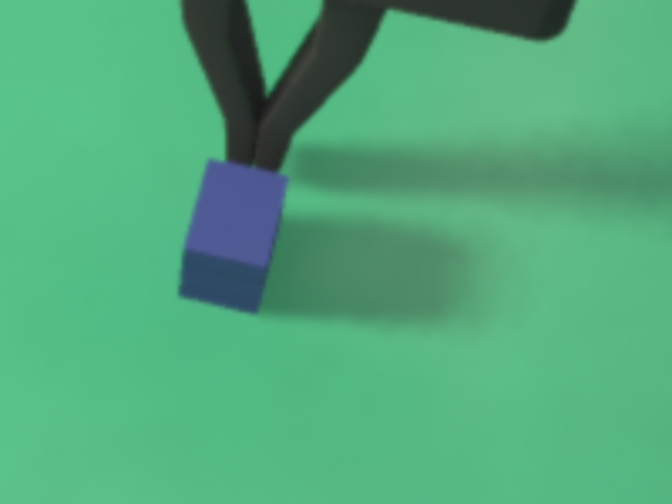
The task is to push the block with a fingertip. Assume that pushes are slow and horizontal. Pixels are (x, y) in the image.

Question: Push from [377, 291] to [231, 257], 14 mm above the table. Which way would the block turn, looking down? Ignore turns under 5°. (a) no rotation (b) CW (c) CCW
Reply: b
